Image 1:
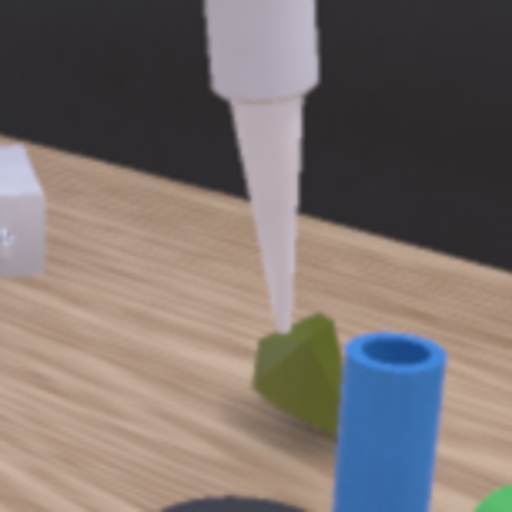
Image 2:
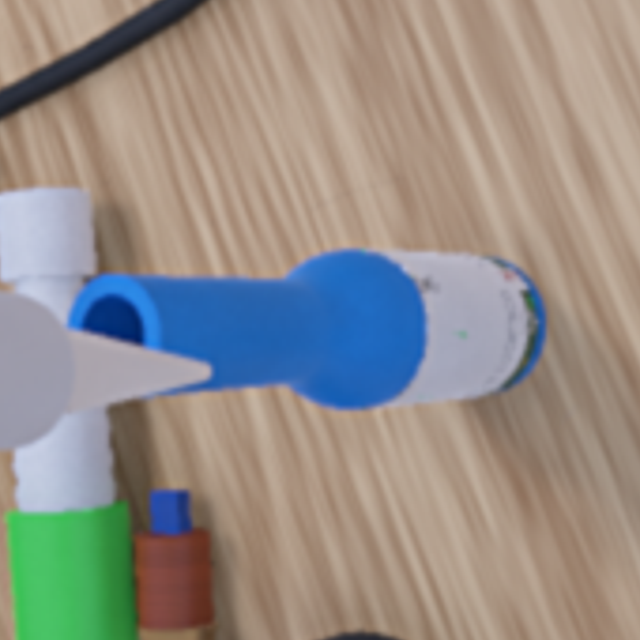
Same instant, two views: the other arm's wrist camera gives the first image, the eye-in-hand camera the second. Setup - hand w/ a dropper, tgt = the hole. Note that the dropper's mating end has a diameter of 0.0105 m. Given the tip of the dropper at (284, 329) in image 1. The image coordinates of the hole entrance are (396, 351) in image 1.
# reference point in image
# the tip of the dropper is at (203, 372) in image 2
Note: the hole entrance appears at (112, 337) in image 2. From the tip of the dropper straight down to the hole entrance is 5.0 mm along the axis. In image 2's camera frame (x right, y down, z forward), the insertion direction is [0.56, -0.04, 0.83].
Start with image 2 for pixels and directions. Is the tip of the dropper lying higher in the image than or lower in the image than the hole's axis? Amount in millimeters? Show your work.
Tip at (203, 372), hole at (112, 337)
Gap along the axis ≈ 5.0 mm
Pushed straight in, it lands at (227, 370)
Its miss has a component of 38.7 px toward the bottom of the picture
Scale that way ≈ 7.88 px/mm
Offset = 38.7 / 7.88 = 4.9 mm
=> lower, 4.9 mm
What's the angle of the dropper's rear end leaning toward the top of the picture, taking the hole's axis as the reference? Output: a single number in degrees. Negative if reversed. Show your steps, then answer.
Tip at (203, 372)
30 mm back along its center line: (65, 371)
If it were straight, that would be at (25, 383)
The difference has a component of 10.9 px toward the top of the picture
At about 9.75 px/mm, that's 10.9 / 9.75 = 1.1 mm
Its rear end leans asin(1.1 / 30) = 2° that way, so its tip points toward the bottom of the picture
=> 2
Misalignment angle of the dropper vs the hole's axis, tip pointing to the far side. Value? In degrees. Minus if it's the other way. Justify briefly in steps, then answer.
Tip at (203, 372)
30 mm back along its center line: (65, 371)
If it were straight, that would be at (25, 383)
The difference has a component of 37.3 px to the near side
At about 7.15 px/mm, that's 37.3 / 7.15 = 5.2 mm
Its rear end leans asin(5.2 / 30) = 10° that way, so its tip points to the far side
=> 10
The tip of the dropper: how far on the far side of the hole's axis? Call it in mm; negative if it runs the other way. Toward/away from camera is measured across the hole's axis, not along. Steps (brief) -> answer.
Image 2: tip at (203, 372), hole at (112, 337)
Image 1: tip at (284, 329), hole at (396, 351)
Let g be the gap along the axis, d the offset away from image 2's camera, and s the offset downward in image 2
s ≈ 4.9 mm
In image 2 it looks -10.7 mm out along the axis: 0.66 g + 0.75 d - 0.01 s = -10.7
In image 1 it looks 1.7 mm out along the axis: 0.93 g + 0.24 d + 0.29 s = 1.7
Solving: g = 5.1 mm, d = -18.7 mm
=> -18.7
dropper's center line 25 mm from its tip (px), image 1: (272, 179)
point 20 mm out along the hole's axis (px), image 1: (407, 231)
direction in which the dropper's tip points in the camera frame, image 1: [0.06, 0.86, 0.50]
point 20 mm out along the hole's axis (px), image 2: (0, 340)
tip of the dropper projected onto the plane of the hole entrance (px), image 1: (282, 359)
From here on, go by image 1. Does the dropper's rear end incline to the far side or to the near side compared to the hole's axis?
near side
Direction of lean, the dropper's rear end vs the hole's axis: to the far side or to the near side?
near side
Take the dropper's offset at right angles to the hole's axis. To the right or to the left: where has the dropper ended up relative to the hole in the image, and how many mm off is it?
To the left, 17.8 mm
